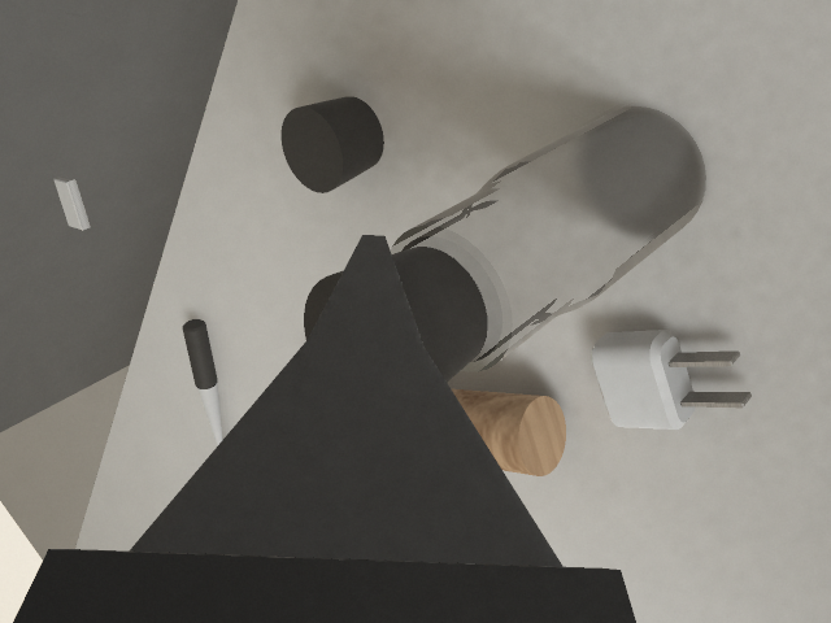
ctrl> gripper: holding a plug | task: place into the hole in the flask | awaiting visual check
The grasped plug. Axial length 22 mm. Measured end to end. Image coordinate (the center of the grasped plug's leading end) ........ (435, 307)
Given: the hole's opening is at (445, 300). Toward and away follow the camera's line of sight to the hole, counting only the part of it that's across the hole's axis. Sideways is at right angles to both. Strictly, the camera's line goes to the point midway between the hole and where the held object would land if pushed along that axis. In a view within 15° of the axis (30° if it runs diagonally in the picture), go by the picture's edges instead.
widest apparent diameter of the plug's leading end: 128 px
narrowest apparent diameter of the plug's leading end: 89 px
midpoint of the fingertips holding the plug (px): (369, 318)
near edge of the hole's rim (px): (487, 273)
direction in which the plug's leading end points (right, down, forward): [0.64, -0.35, 0.69]
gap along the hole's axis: 3.6 mm
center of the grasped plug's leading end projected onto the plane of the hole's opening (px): (445, 300)
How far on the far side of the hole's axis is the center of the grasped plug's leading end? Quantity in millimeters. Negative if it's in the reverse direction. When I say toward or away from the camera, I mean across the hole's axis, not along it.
-0.1
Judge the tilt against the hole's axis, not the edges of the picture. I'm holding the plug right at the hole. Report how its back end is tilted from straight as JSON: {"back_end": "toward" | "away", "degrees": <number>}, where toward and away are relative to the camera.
{"back_end": "toward", "degrees": 2.9}
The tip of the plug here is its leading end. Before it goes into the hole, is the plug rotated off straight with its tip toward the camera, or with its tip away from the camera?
It's rotated with its tip away from the camera.
